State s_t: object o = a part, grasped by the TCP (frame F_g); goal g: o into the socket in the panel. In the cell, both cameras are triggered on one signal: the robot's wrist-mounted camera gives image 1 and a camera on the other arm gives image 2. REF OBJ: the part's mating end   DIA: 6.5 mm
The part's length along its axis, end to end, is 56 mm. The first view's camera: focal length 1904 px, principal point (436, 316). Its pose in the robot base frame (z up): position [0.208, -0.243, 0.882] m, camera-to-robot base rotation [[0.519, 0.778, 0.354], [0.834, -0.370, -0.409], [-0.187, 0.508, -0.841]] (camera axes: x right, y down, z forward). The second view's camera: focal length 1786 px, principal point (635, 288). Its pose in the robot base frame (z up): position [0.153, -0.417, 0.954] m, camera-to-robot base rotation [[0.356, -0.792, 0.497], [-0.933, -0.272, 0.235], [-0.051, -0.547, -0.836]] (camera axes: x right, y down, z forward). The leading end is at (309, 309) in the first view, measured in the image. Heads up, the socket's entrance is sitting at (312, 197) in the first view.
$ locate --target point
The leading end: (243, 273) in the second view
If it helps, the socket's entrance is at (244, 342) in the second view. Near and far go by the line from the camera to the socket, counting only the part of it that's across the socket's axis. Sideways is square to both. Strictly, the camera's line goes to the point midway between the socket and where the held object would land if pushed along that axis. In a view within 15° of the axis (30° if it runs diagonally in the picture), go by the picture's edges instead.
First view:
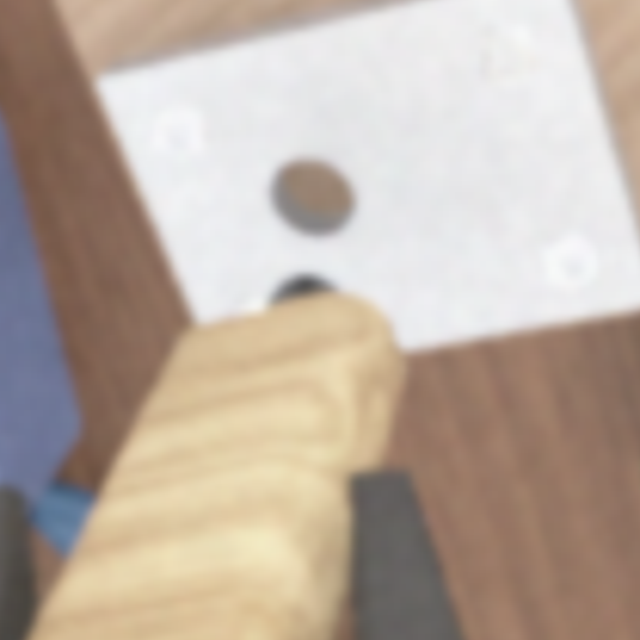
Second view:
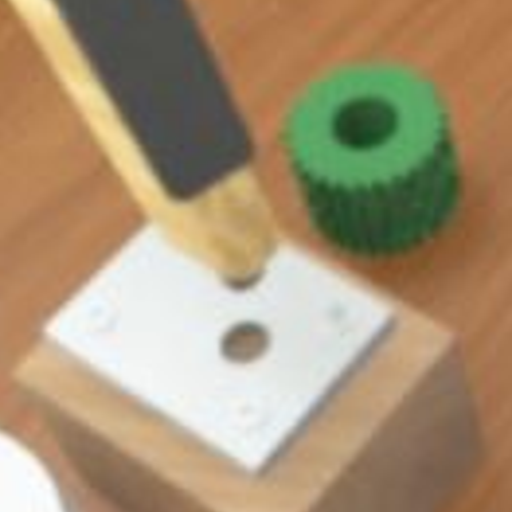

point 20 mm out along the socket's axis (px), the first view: (246, 323)
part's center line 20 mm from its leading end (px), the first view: (258, 442)
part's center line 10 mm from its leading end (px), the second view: (218, 229)
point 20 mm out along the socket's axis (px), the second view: (208, 260)
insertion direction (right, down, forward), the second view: [0.05, 0.55, 0.84]
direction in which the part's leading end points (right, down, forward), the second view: [0.15, 0.56, 0.82]
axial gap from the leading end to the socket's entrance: 11 mm
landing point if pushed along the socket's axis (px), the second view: (261, 315)
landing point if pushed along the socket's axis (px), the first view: (340, 244)

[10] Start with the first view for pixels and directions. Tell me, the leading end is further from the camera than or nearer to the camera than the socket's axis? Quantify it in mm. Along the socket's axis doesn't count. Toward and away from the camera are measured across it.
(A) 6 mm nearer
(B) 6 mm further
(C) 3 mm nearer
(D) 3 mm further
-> D

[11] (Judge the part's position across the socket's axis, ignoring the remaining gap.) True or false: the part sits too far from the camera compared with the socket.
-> True

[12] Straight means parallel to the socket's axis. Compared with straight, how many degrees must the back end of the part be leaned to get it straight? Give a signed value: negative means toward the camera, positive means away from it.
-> +5°

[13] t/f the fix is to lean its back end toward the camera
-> false

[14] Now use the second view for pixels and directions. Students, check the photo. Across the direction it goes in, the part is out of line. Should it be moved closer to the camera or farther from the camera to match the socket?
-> Closer

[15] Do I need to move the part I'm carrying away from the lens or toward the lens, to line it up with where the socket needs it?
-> I need to move it toward the lens.
